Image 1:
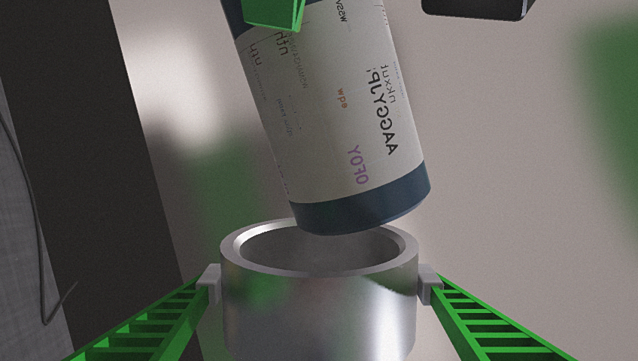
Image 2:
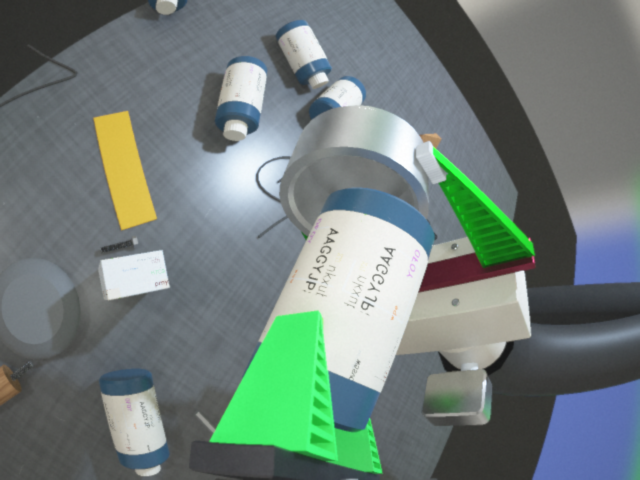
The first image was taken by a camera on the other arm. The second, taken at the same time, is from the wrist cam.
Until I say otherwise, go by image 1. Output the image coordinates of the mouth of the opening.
[319, 239]
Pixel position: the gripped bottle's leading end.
[363, 207]
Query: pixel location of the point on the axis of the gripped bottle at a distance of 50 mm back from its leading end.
[319, 62]
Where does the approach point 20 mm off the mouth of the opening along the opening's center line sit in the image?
[319, 183]
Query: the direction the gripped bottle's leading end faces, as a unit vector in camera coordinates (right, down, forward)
[0.30, 0.93, 0.21]
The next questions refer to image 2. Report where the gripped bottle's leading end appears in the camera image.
[380, 220]
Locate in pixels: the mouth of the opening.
[352, 207]
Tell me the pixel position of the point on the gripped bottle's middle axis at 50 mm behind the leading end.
[332, 335]
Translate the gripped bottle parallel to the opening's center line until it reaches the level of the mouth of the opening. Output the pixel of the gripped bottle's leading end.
[382, 199]
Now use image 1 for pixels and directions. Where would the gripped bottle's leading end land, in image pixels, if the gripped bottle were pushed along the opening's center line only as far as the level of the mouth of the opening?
[363, 240]
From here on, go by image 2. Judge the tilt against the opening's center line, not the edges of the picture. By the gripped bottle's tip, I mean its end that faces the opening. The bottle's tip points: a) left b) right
b
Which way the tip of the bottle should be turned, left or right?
It should be turned to the left.
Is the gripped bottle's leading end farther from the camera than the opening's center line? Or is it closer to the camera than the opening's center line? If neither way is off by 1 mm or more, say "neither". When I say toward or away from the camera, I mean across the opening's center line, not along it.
Closer
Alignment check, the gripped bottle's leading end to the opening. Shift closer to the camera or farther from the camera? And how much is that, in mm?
Farther, 8.3 mm
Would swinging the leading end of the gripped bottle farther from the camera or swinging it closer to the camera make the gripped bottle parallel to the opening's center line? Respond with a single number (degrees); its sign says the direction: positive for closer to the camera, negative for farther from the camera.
-13.8
